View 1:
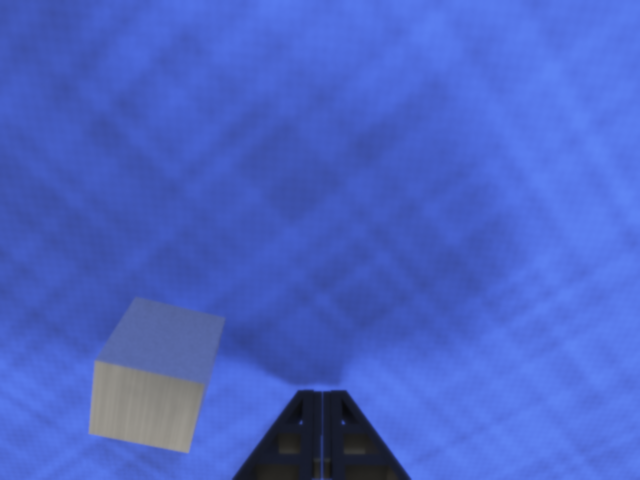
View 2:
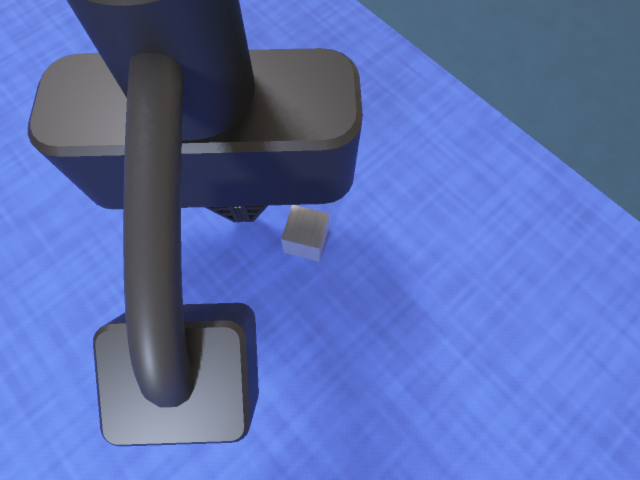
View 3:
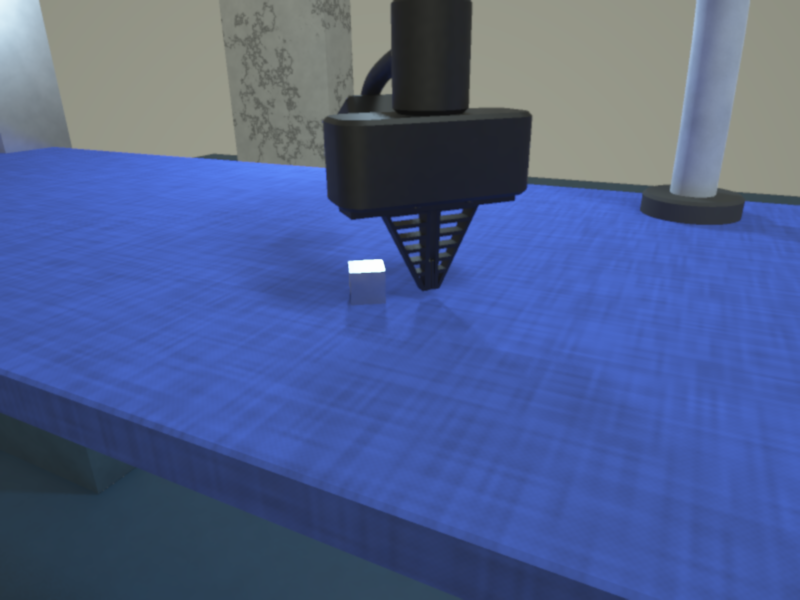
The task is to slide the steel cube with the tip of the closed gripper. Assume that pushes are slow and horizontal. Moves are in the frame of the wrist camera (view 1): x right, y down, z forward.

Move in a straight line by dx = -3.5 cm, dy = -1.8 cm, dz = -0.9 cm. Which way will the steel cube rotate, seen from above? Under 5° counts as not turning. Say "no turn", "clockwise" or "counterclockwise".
counterclockwise
